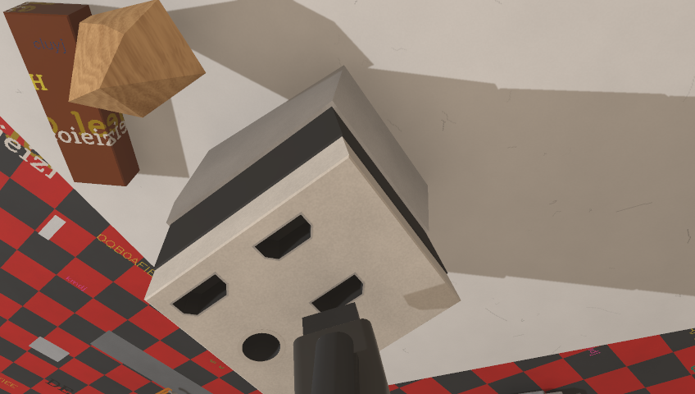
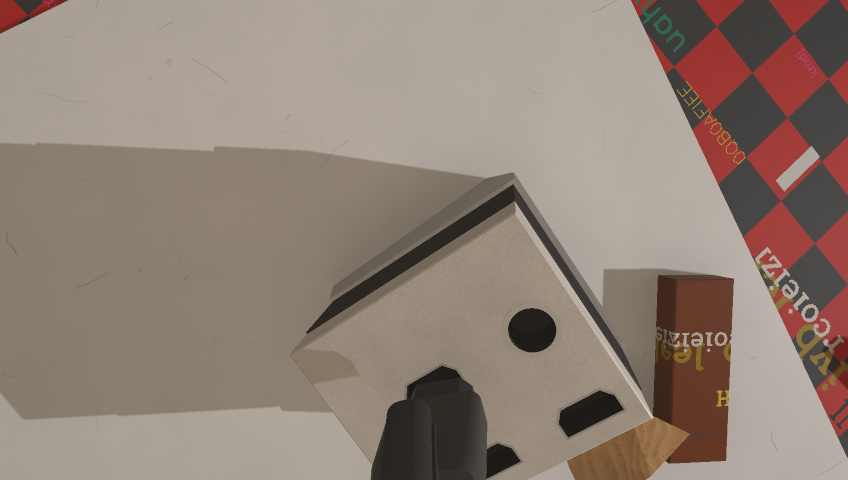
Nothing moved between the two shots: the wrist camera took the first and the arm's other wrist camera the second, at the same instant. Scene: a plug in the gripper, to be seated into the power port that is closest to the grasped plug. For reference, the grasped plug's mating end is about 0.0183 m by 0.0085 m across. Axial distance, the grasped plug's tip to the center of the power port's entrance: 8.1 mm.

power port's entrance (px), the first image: (339, 296)
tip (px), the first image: (331, 319)
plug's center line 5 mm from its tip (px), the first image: (333, 328)
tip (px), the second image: (442, 393)
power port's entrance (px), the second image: (432, 387)
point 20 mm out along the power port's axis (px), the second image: (423, 423)
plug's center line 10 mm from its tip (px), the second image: (438, 413)
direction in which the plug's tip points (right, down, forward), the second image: [0.12, -0.29, 0.95]
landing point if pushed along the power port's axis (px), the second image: (445, 379)
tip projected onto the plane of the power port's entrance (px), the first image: (329, 303)

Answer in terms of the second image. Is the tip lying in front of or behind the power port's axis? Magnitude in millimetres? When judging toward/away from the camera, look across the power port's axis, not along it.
3.4 mm in front

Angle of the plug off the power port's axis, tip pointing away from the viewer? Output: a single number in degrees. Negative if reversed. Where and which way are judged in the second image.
-3

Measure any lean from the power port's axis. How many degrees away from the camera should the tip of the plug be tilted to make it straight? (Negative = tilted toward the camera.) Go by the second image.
3°

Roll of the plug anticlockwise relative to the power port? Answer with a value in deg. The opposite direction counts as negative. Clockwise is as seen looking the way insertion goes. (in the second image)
-20

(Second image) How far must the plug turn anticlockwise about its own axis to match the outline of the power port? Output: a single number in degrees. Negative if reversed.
20

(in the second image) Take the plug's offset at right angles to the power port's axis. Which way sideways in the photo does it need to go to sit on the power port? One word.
left

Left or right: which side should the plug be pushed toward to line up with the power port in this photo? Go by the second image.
left
